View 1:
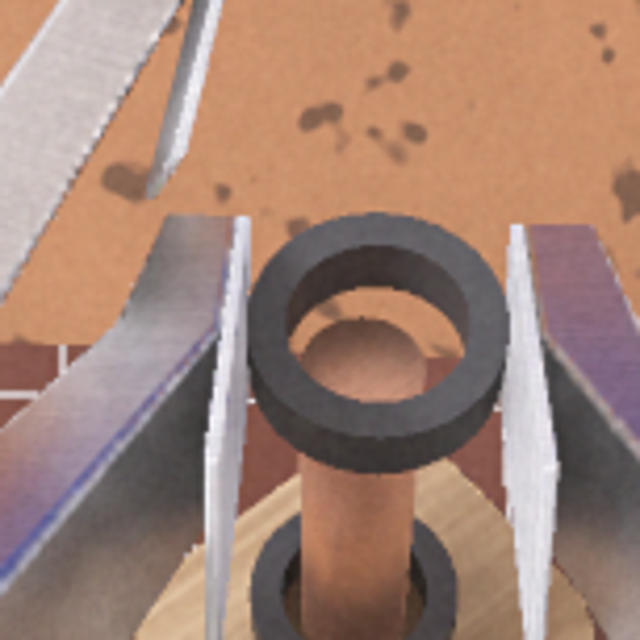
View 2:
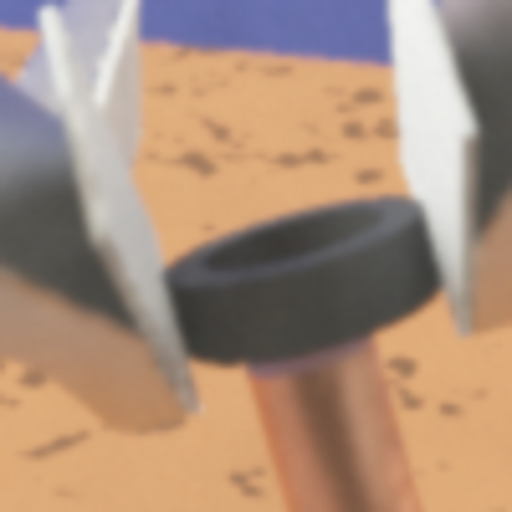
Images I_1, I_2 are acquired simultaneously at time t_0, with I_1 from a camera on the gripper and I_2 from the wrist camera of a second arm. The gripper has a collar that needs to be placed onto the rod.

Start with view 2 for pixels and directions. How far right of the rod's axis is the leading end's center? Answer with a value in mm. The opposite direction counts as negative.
+1

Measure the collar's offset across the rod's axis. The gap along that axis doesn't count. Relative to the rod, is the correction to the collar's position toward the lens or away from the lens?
Away from the lens

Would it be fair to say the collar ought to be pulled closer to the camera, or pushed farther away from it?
pushed
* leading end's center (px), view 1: (376, 363)
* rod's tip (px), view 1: (362, 370)
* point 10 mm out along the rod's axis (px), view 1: (364, 307)
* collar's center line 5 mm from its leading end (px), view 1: (377, 331)
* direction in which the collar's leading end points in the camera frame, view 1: [-0.02, 0.48, 0.87]
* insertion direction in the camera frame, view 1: [-0.01, 0.49, 0.87]
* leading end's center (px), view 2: (314, 318)
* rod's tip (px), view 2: (309, 352)
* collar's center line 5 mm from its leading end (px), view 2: (297, 257)
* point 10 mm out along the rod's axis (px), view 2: (275, 232)
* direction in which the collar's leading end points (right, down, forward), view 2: [0.26, 0.95, 0.17]
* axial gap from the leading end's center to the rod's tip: 3 mm
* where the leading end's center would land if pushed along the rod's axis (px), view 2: (323, 351)
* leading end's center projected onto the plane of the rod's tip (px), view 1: (375, 380)

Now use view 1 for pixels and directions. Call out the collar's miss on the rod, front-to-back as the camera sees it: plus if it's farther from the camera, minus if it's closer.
-1 mm

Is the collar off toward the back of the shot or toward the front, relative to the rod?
Toward the front

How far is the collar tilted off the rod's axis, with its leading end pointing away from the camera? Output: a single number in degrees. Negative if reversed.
0
